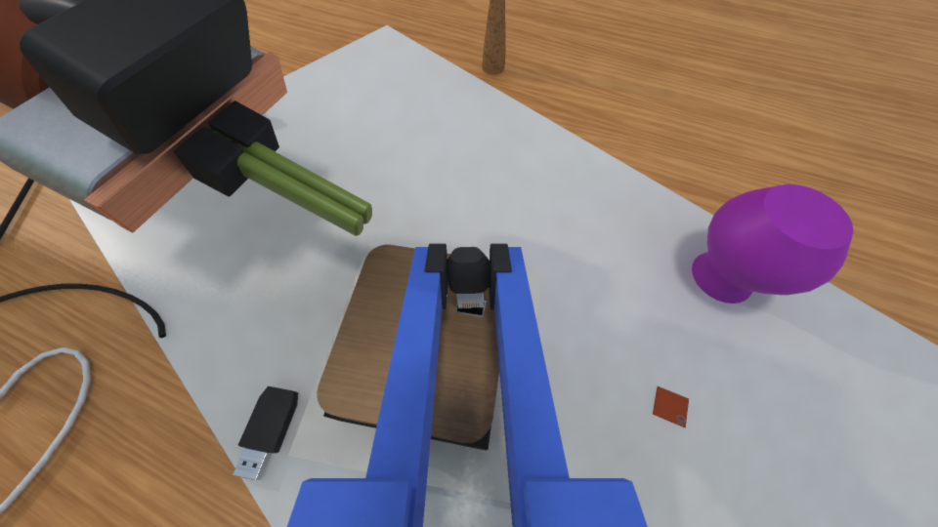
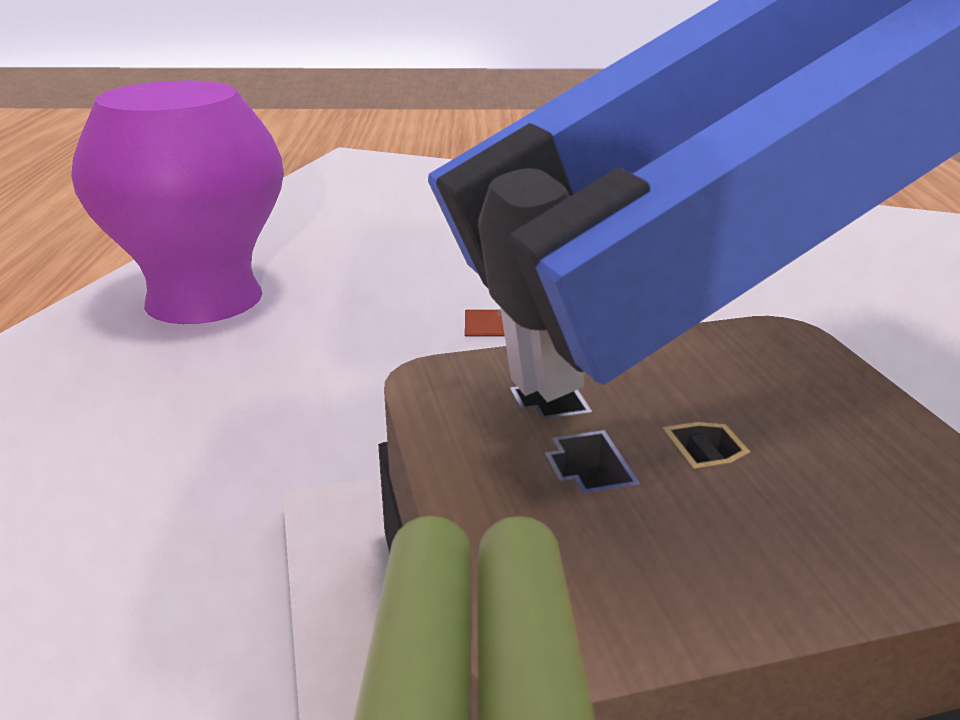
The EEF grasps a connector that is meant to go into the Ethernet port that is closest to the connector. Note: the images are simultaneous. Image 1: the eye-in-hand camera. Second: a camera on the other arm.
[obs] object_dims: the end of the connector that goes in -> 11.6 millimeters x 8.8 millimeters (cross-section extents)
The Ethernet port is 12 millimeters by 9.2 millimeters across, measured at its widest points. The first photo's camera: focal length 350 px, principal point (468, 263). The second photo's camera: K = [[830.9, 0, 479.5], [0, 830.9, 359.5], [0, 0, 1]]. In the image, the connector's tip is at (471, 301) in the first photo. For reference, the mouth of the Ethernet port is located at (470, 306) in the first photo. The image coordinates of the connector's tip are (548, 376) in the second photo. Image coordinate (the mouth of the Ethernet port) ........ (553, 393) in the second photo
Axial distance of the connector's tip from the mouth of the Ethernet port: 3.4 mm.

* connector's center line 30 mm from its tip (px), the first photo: (466, 260)
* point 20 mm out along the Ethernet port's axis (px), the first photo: (470, 288)
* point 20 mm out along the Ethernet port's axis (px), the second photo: (559, 281)
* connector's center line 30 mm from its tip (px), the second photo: (529, 209)
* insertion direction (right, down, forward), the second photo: [0.00, 0.87, 0.50]
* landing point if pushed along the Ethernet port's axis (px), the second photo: (547, 394)
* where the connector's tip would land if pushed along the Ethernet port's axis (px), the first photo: (471, 304)

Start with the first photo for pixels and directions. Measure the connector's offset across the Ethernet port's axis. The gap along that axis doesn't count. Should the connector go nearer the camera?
Yes

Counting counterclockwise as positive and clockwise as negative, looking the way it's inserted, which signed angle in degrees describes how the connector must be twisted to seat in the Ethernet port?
-10°

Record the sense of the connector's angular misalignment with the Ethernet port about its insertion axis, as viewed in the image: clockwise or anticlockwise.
anticlockwise

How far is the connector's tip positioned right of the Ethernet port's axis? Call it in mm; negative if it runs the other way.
0.2

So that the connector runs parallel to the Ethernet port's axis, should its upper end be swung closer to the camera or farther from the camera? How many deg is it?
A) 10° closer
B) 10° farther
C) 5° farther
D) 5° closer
A

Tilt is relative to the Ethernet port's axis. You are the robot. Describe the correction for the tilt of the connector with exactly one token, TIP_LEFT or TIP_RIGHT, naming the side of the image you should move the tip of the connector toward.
TIP_LEFT

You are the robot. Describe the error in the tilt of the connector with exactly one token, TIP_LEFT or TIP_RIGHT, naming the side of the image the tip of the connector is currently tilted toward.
TIP_RIGHT

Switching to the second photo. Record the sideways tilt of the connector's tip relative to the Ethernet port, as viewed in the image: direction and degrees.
Right, 7°

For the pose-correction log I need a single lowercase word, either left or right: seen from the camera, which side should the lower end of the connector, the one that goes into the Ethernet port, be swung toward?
left
